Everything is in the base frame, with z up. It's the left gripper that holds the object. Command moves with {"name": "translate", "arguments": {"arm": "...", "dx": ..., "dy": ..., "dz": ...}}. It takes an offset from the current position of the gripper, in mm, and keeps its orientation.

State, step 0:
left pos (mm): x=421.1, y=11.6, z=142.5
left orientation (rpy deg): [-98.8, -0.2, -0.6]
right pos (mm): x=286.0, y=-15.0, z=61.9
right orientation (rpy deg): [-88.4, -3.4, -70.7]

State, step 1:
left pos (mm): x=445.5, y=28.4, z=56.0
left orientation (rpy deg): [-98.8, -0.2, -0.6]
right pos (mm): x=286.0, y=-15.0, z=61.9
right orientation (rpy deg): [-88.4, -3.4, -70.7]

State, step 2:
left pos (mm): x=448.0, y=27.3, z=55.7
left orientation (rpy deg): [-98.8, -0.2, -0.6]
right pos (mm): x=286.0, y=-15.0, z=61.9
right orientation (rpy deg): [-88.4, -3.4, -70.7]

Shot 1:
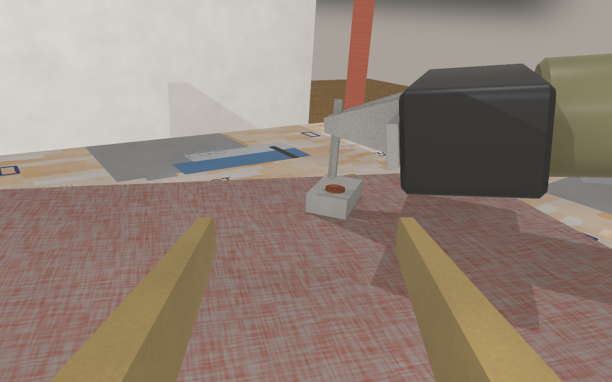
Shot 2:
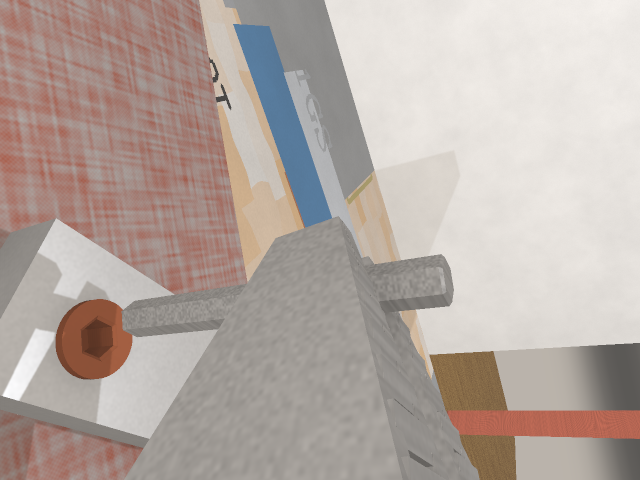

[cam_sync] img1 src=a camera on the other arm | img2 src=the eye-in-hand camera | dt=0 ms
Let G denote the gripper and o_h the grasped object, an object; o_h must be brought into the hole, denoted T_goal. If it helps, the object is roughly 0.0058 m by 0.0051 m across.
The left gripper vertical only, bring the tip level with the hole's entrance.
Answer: {"name": "translate", "arguments": {"arm": "left", "dx": 0.0, "dy": 0.0, "dz": -6.5}}
